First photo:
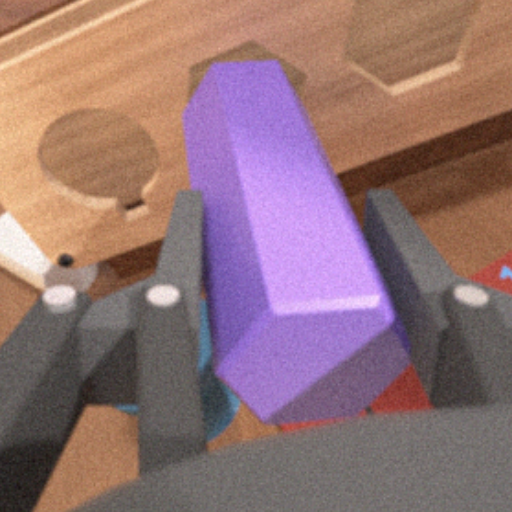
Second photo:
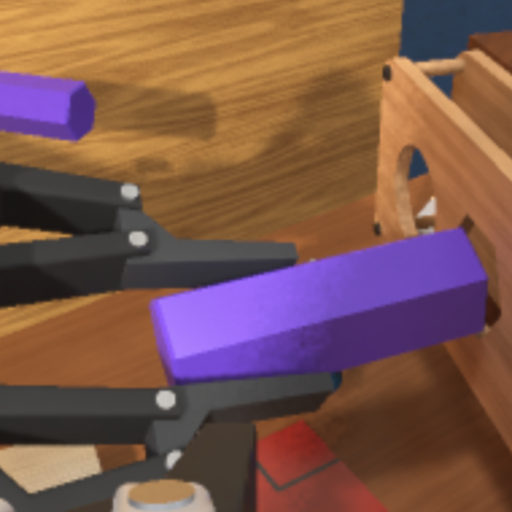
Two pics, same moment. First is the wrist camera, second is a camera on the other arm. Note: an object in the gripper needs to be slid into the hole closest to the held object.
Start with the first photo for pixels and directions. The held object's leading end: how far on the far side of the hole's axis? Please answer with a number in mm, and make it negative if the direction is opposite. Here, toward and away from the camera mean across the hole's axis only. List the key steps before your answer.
The first photo: tip at [243, 108], hole at [244, 100]
The second photo: tip at [462, 279], hole at [473, 277]
Let g be the gap along the axis, d the offset away from the first photo's camera, and s the offset to the right in the first photo
s ≈ -0.6 mm
In the first photo it looks 2.2 mm out along the axis: 0.49 g + 0.87 d = 2.2
In the second photo it looks 3.2 mm out along the axis: 0.92 g + 0.34 d - 0.22 s = 3.2
Solving: g = 3.0 mm, d = 0.8 mm
So: 0.8
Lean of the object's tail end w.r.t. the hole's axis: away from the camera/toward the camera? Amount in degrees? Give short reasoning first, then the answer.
If it were straight, the object would be seen about 30° from end-on
It's seen about 30° from end-on
Its tail end leans 30 - 30 = 0°
So: 0°
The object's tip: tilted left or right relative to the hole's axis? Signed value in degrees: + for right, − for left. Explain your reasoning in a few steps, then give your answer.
Tip at [243, 108]
50 mm back along its center line: [276, 222]
If it were straight, that would be at [252, 225]
The difference has a component of 23.9 px right
At about 4.71 px/mm, that's 23.9 / 4.71 = 5.1 mm
Its tail end leans asin(5.1 / 50) = 6° that way, so its tip points left
So: -6
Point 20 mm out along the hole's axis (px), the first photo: [248, 138]
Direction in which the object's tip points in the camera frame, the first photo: [-0.10, -0.53, 0.84]
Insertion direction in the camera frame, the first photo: [0.00, -0.54, 0.84]
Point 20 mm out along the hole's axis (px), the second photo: [407, 288]
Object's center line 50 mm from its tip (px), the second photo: [299, 320]
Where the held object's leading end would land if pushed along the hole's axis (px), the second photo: [471, 277]
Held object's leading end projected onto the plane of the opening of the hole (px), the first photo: [242, 103]
